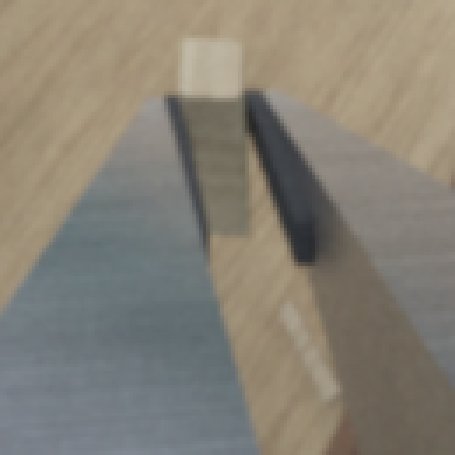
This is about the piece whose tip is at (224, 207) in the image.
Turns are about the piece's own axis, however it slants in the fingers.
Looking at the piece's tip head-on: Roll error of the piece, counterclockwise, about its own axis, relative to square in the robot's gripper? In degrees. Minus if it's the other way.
11
